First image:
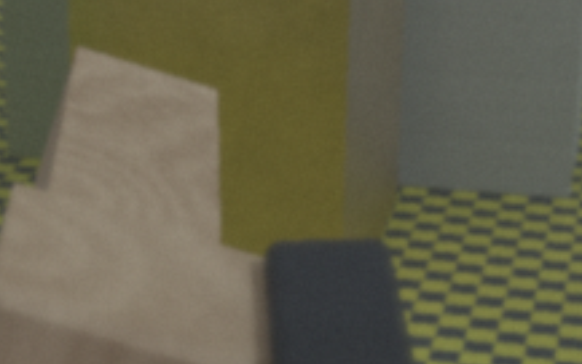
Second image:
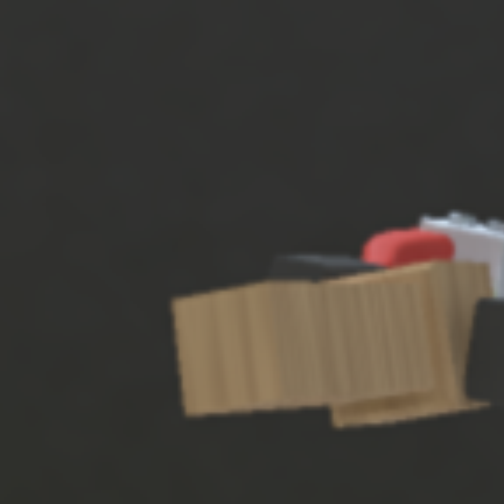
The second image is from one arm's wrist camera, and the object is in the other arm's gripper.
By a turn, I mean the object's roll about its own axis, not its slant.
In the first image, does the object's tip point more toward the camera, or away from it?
Away

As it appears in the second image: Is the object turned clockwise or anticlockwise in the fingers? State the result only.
Anticlockwise
